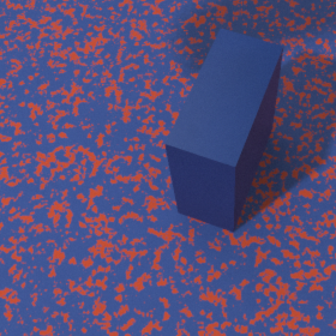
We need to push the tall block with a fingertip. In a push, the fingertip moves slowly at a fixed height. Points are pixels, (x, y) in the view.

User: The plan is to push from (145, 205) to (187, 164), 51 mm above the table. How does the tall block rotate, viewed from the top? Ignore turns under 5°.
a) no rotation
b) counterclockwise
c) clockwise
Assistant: a
